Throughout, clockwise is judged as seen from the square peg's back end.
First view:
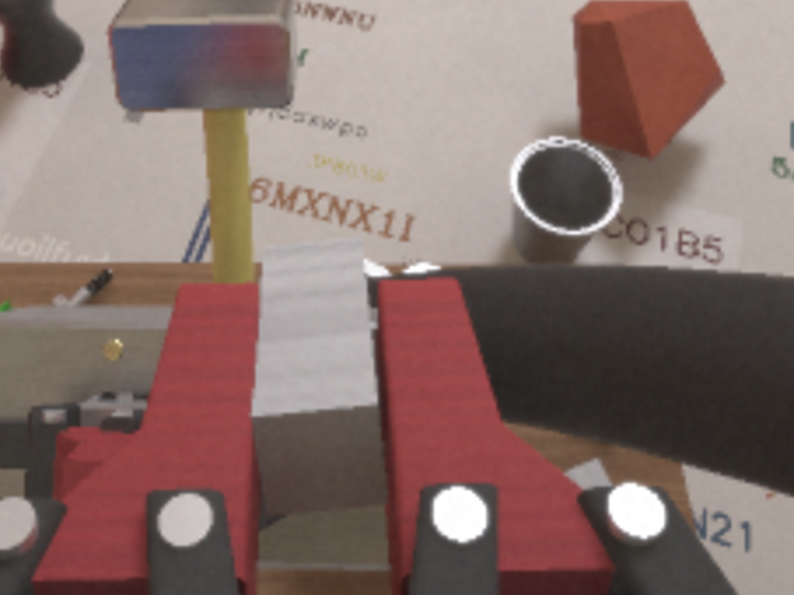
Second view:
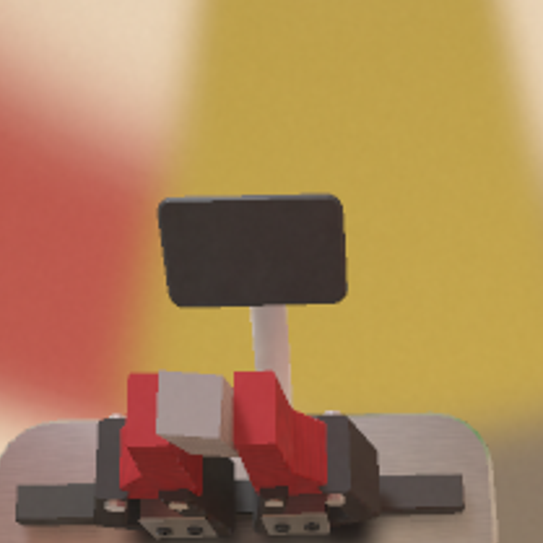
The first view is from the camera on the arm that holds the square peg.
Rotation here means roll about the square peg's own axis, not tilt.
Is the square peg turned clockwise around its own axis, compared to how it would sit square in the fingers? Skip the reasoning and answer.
No
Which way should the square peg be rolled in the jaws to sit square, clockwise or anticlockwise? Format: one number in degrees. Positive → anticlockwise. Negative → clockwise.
-6
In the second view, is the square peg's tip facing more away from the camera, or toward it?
Toward
